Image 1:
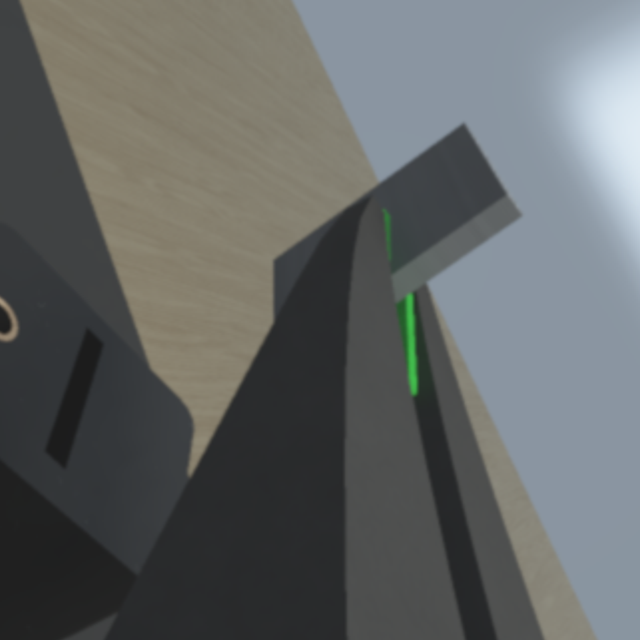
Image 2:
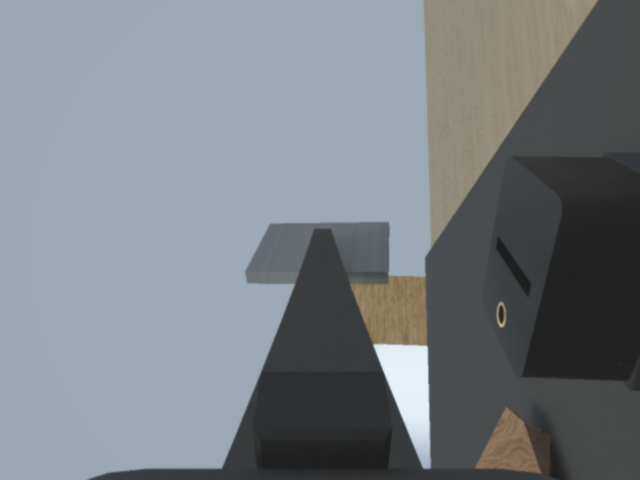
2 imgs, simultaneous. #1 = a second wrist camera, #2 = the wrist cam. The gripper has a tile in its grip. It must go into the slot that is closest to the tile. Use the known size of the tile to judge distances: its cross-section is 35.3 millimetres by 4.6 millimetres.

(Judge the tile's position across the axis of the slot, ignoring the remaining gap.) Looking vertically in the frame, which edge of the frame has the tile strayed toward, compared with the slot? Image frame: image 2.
The top edge
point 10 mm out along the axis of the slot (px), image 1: [119, 368]
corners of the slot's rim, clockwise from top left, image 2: [497, 235], [531, 283], [528, 298], [495, 248]
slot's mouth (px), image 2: [511, 264]
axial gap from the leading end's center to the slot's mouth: 42.8 mm
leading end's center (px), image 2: [388, 250]
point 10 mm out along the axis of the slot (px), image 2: [482, 263]

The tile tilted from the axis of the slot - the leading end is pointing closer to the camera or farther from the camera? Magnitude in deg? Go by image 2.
6° closer

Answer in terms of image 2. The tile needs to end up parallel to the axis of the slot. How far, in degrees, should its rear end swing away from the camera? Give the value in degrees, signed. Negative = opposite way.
-6

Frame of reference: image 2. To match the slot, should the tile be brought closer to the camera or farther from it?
Farther

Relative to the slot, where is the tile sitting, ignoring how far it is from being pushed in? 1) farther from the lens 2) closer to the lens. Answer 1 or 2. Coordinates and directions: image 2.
2

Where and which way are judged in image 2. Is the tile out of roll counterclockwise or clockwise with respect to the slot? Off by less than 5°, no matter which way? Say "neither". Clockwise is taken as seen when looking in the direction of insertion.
neither

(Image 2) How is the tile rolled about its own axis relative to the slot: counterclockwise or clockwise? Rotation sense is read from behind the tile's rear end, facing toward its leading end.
clockwise
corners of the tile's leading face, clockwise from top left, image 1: [272, 260], [287, 276], [290, 376], [272, 357]
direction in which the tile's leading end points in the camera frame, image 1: [-0.80, 0.57, 0.17]
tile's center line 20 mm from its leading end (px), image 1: [370, 249]
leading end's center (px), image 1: [280, 313]
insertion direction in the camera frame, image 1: [-0.85, 0.48, 0.21]
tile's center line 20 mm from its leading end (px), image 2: [330, 250]
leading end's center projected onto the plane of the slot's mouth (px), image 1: [93, 417]
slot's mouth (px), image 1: [77, 392]
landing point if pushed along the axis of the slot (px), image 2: [516, 253]
